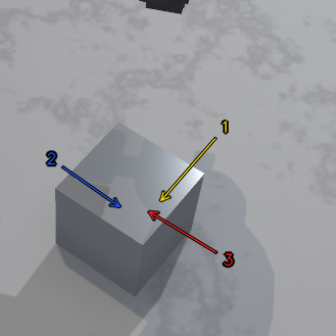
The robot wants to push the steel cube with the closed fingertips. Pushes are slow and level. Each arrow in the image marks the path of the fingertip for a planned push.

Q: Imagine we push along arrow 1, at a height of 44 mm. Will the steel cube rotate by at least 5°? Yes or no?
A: Yes
